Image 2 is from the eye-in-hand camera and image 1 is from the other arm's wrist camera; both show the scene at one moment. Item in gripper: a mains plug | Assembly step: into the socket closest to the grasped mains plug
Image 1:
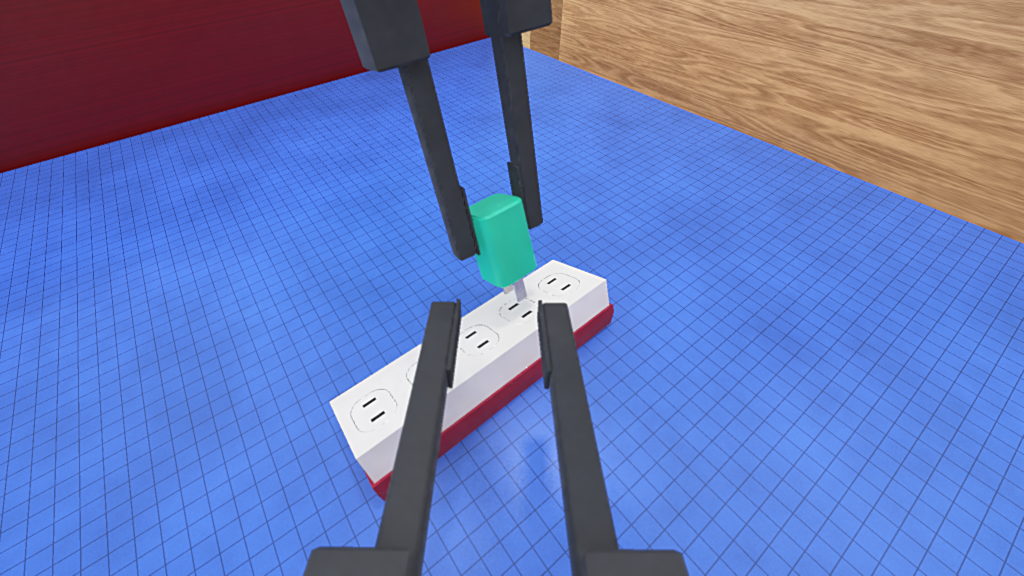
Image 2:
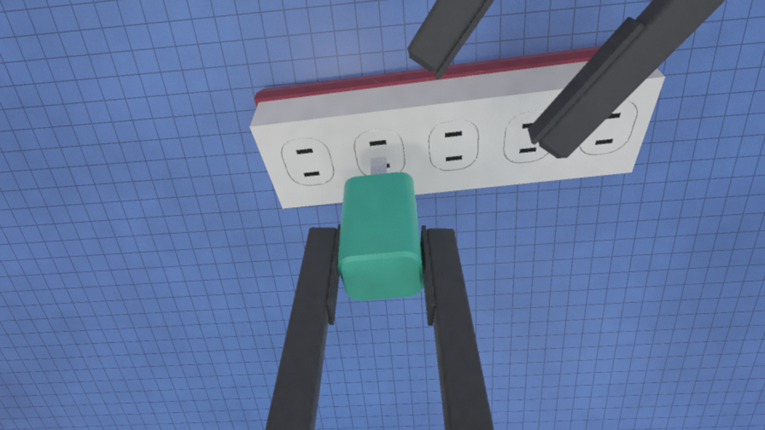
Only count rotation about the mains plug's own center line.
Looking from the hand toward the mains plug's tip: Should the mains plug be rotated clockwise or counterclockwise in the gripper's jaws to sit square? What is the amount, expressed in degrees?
8° clockwise

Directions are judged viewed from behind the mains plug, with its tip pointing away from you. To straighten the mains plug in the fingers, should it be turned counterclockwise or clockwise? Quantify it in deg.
8° clockwise

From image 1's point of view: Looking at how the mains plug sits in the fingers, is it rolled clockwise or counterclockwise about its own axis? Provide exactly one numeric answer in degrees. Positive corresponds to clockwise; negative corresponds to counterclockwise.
-8
